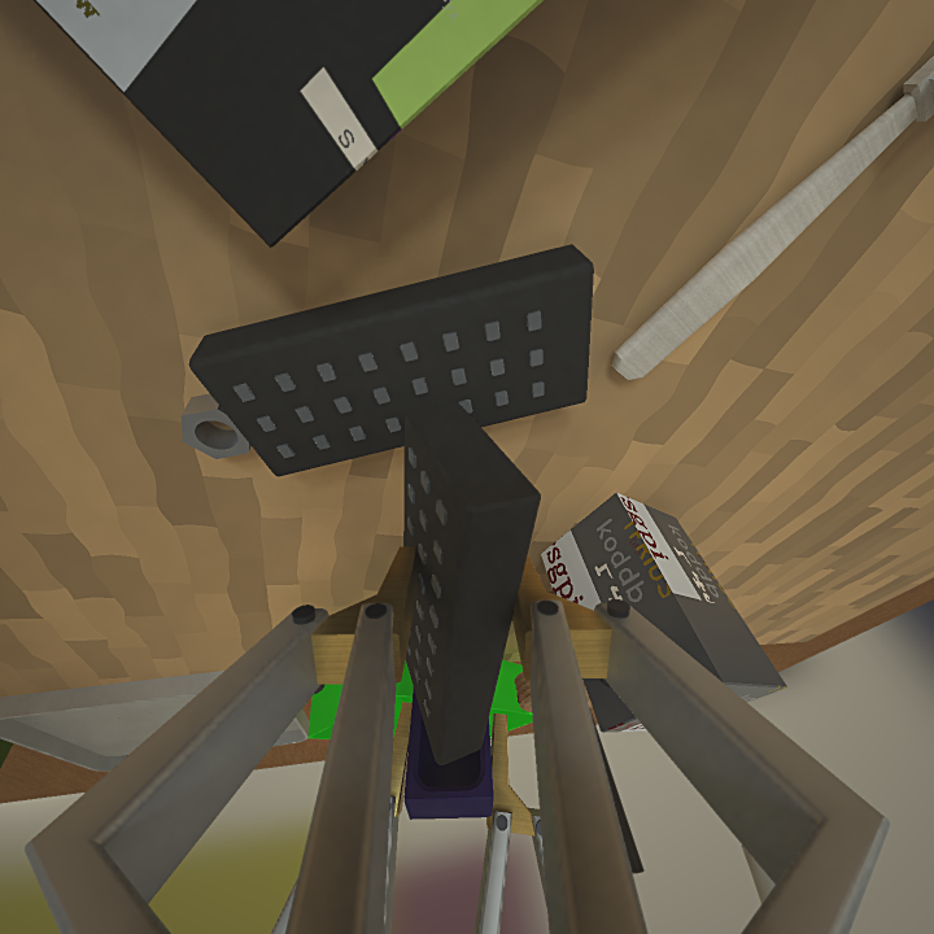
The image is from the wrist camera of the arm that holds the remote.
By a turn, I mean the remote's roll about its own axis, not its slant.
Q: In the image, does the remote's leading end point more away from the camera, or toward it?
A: away
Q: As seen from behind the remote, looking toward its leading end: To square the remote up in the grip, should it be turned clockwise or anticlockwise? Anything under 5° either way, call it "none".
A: clockwise
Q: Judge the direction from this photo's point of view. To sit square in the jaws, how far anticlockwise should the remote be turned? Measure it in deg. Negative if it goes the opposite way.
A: -21
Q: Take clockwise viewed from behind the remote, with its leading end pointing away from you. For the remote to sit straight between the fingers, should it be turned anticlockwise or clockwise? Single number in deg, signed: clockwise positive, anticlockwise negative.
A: 21
